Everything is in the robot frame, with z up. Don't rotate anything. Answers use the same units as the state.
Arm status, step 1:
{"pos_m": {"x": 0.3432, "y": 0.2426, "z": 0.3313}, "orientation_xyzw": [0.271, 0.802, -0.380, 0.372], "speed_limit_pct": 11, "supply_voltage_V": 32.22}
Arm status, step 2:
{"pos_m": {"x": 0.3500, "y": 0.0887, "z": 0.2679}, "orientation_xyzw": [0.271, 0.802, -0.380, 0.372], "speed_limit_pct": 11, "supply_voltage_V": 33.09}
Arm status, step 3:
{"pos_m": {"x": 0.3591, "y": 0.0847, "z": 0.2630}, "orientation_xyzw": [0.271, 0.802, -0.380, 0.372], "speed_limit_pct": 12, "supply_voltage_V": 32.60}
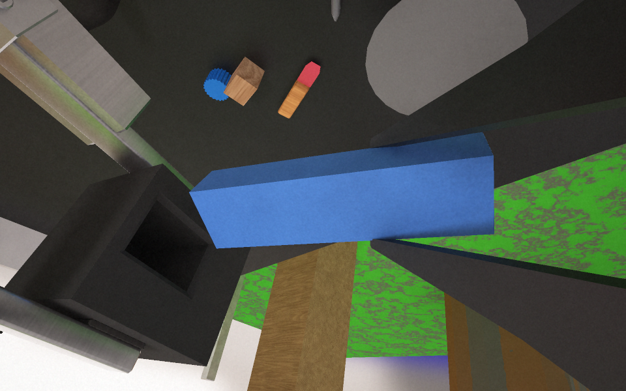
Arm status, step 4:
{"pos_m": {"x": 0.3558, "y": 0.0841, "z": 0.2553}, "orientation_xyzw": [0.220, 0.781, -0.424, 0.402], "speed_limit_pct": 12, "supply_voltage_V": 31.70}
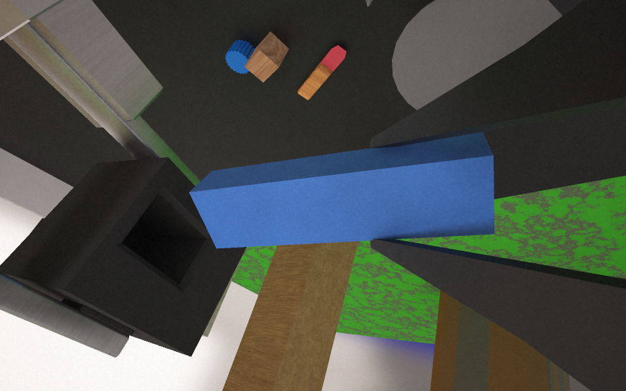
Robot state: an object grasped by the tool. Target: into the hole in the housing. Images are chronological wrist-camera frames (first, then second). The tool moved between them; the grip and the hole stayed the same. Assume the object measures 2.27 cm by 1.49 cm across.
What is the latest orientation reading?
[0.220, 0.781, -0.424, 0.402]
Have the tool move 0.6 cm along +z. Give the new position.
{"x": 0.3558, "y": 0.0841, "z": 0.2613}
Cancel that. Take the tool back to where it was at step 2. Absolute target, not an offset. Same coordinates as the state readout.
{"x": 0.3500, "y": 0.0887, "z": 0.2679}
